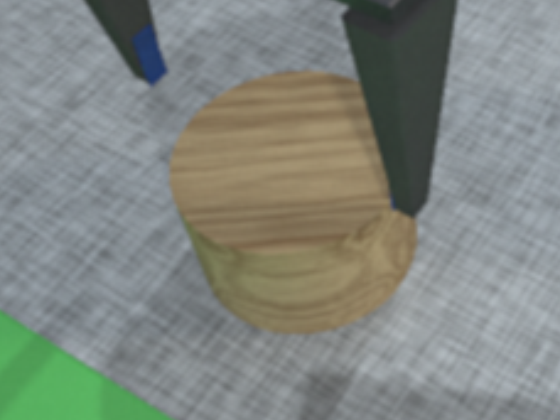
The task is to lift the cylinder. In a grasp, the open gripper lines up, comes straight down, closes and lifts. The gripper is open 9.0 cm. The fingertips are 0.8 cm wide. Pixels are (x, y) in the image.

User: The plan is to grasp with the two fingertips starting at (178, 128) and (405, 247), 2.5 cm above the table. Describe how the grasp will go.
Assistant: It's held firmly, and lifts cleanly.
